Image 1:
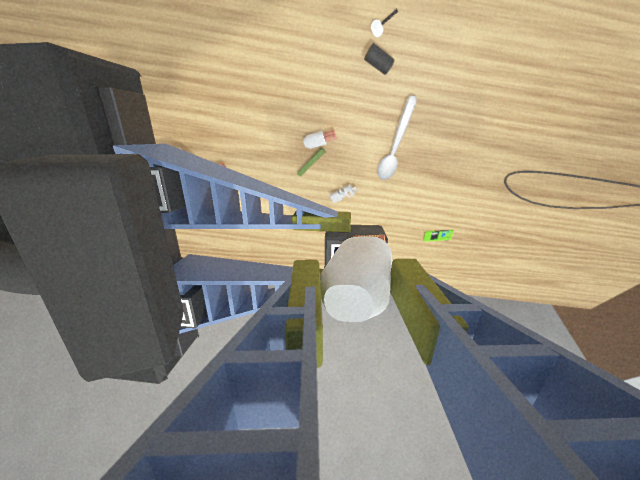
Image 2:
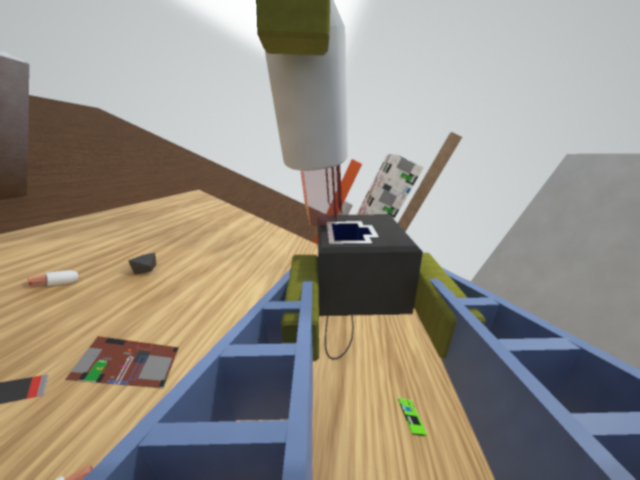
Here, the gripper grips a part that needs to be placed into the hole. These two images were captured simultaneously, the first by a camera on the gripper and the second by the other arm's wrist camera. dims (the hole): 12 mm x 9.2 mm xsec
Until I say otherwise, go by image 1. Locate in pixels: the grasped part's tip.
[369, 243]
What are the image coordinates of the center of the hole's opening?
[349, 255]
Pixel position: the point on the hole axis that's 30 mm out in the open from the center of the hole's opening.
[352, 301]
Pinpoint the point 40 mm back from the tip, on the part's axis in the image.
[350, 295]
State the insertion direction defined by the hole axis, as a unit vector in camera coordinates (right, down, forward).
[0.07, -0.38, 0.92]
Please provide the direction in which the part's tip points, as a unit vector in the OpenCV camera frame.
[0.29, -0.29, 0.91]
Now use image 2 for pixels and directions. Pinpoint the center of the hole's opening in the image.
[346, 231]
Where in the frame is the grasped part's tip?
[319, 214]
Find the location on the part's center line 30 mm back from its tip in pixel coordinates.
[307, 81]
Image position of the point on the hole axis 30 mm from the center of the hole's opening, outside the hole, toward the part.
[351, 89]
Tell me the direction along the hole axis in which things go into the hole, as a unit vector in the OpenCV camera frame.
[0.01, 0.92, 0.39]
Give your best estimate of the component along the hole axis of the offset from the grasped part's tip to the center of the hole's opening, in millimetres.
2 mm
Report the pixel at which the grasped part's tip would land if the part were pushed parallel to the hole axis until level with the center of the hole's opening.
[320, 222]
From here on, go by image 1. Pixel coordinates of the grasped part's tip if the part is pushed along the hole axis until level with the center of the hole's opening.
[368, 241]
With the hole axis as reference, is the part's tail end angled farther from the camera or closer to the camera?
Closer
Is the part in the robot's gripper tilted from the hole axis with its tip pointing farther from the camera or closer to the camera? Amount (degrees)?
Farther, 7 degrees
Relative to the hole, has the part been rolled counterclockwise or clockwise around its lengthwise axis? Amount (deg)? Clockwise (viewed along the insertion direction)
Counterclockwise, 9 degrees
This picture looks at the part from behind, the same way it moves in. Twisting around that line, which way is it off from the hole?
Counterclockwise.
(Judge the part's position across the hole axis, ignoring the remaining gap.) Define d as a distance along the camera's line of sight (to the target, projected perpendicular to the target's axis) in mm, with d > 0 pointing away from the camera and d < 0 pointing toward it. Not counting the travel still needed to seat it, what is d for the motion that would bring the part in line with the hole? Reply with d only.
5
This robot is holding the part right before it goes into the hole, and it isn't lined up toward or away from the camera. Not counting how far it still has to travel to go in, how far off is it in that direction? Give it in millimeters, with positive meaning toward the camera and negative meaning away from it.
+5 mm
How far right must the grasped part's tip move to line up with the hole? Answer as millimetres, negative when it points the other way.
-8
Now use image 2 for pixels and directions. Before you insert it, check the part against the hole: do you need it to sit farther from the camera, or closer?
Closer
